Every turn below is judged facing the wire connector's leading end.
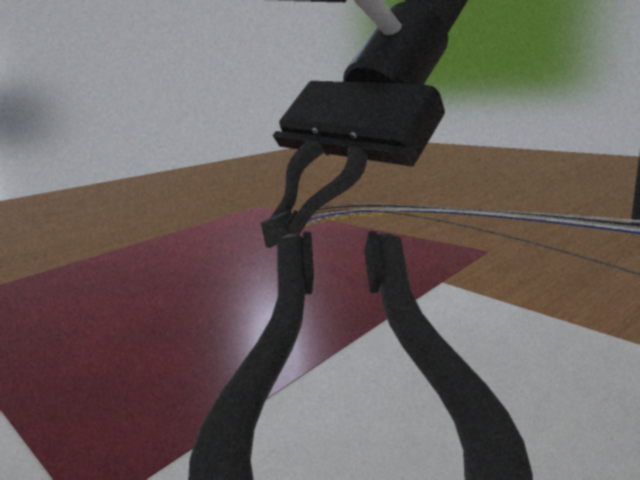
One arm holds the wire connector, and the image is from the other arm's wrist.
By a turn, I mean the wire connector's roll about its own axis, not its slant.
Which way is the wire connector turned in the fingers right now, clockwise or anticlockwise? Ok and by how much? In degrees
Anticlockwise, 8.0°
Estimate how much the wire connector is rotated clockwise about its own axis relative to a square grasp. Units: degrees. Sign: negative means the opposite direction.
-8.0
